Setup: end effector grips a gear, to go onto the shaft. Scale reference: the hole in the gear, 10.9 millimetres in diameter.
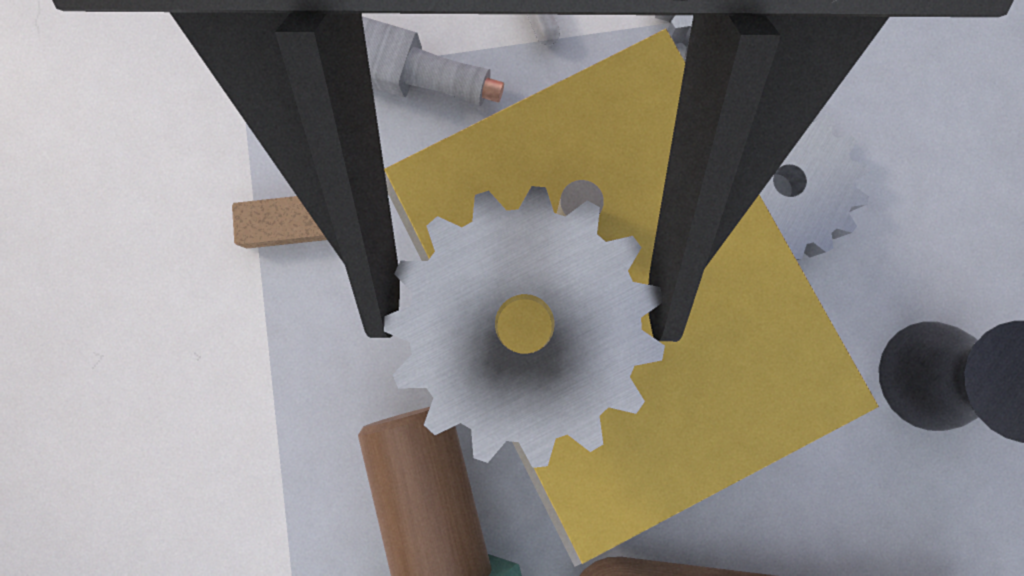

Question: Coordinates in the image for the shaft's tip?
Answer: x=582, y=201
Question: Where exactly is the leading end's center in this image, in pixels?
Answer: x=524, y=326
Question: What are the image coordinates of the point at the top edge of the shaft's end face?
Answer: x=581, y=179
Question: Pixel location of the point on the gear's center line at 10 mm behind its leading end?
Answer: x=524, y=324
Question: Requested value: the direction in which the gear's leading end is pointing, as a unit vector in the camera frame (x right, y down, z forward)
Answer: [0.01, 0.10, 1.00]
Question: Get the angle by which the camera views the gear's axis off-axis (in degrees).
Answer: 2
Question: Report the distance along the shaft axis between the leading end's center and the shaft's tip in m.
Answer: Hard to tell from nearly end-on: about 0.007 to 0.022 m. A side view would help.
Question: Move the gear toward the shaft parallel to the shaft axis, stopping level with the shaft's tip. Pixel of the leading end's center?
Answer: x=524, y=328
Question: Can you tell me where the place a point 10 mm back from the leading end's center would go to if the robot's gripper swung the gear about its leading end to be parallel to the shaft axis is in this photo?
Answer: x=524, y=324
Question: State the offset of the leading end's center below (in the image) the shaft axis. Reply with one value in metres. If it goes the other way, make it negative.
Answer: +0.028
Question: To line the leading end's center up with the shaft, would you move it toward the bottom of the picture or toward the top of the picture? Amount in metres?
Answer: 0.028 m up
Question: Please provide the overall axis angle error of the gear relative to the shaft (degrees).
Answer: 0
